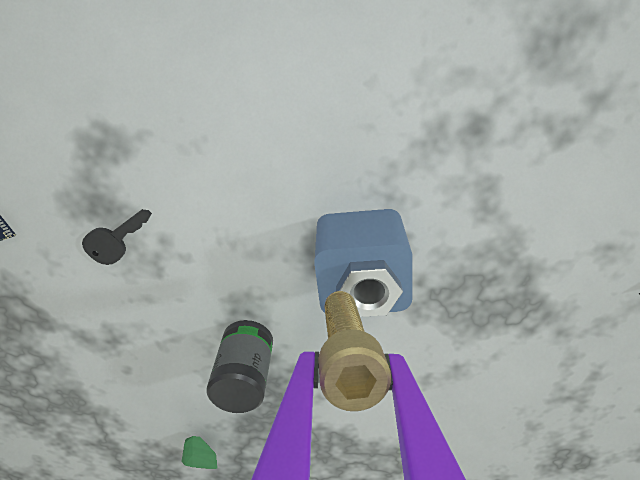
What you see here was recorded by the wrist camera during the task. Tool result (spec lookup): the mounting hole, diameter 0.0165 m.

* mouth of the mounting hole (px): (369, 294)
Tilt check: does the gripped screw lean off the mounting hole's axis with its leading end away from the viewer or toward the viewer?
away
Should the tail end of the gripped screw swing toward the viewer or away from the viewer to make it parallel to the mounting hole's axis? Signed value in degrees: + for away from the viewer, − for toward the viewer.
+16.7
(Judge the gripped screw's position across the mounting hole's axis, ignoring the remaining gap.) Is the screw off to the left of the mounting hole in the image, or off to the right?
It's off to the left.
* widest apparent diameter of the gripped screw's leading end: 29 px
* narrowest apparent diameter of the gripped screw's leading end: 27 px
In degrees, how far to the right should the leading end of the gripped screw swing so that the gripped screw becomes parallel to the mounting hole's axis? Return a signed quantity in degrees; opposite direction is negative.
+4.9
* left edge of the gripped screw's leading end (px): (325, 306)
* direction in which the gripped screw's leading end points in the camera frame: [-0.03, -0.23, 0.97]
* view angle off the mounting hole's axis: 38.1°
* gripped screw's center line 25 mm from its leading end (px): (344, 326)
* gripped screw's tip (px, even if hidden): (340, 305)
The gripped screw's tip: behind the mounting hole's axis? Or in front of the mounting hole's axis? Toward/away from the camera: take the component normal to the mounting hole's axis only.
in front
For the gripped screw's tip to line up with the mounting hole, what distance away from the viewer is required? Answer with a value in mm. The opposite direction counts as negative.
+2.0
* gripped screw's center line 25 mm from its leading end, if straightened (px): (340, 340)
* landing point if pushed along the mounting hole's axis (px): (339, 293)
